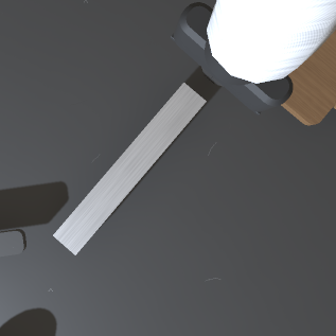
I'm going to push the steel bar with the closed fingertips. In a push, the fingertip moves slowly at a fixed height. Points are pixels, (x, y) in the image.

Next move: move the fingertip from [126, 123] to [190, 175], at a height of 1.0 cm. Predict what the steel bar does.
It slides, and turns clockwise by about 40° (seen from above).
